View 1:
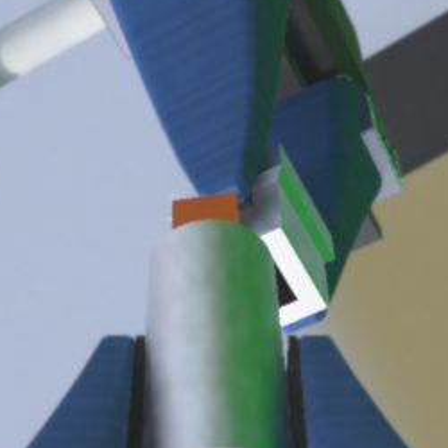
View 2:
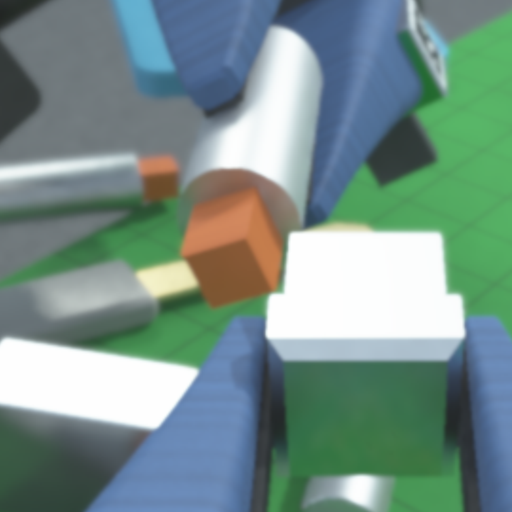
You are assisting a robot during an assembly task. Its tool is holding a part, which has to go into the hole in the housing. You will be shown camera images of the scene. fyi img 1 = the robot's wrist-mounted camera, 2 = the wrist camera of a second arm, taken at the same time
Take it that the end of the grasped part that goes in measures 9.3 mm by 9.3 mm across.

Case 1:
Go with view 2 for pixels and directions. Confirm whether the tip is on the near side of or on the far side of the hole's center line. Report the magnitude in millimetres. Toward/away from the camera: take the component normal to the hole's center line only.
Far side, 2.5 mm

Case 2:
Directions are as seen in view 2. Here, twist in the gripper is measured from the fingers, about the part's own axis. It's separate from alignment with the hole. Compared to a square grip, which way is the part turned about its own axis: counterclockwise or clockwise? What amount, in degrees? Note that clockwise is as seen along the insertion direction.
Counterclockwise, 8°

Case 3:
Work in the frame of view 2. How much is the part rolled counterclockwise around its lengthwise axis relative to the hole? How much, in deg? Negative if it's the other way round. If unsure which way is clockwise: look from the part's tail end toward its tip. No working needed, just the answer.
-20

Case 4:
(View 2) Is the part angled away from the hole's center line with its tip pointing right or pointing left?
Left

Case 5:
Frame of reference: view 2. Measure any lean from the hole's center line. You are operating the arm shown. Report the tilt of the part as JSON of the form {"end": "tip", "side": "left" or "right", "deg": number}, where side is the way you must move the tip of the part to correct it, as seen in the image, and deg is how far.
{"end": "tip", "side": "right", "deg": 2}

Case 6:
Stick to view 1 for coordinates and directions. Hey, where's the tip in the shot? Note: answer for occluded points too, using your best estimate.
(208, 221)

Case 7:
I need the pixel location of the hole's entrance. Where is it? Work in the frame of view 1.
(255, 289)

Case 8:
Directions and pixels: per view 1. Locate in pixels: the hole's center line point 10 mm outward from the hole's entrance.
(257, 327)

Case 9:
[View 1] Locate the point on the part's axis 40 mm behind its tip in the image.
(216, 404)

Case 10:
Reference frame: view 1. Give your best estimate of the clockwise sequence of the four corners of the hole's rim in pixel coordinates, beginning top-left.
(213, 279), (269, 254), (296, 299), (242, 323)

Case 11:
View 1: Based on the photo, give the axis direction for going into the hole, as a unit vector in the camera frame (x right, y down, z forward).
[-0.01, -0.65, 0.76]

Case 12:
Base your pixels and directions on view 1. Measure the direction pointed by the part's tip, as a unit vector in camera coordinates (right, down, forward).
[-0.03, -0.67, 0.74]

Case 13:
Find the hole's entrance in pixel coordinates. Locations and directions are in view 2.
(365, 292)

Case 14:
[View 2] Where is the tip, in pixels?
(228, 274)

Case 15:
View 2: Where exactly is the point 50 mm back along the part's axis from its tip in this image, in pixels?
(265, 94)

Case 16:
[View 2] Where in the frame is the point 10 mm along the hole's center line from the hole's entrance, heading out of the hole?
(365, 247)

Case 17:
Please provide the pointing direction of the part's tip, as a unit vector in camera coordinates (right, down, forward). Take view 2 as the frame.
[-0.03, 0.64, -0.77]

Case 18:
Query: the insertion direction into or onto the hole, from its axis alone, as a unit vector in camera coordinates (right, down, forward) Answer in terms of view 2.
[0.00, 0.65, -0.76]

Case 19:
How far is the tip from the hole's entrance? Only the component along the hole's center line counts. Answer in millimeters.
5.0 mm

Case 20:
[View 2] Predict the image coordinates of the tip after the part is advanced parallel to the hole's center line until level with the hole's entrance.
(225, 297)

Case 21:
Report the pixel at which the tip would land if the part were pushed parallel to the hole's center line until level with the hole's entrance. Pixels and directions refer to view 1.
(208, 203)
